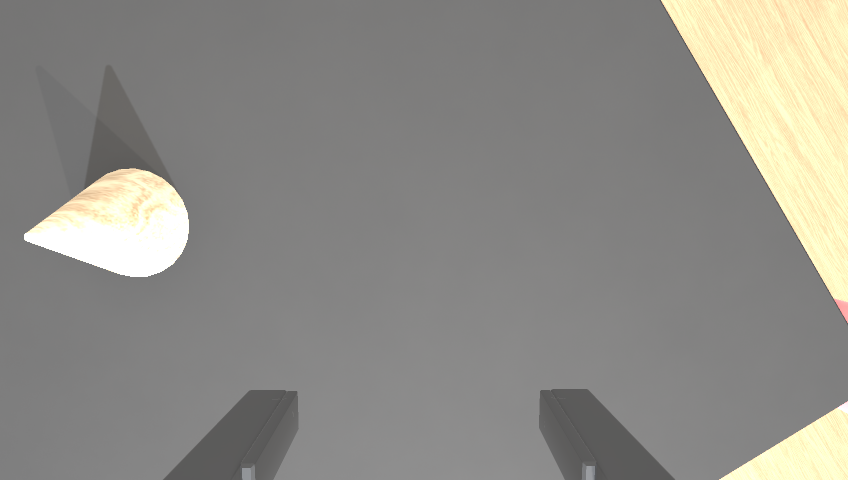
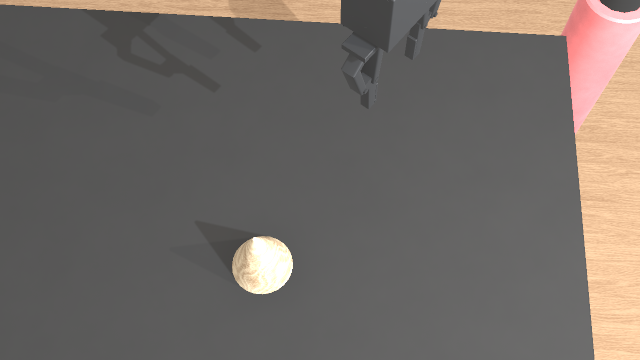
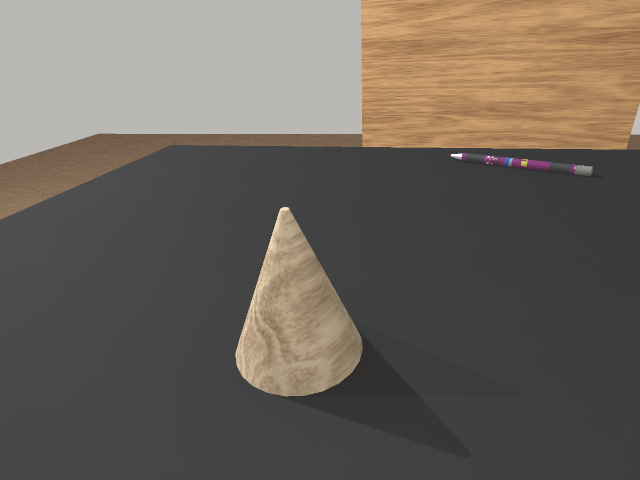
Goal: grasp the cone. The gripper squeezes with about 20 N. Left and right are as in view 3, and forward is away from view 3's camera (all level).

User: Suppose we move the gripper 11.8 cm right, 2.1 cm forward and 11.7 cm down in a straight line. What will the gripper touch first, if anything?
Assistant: Nothing
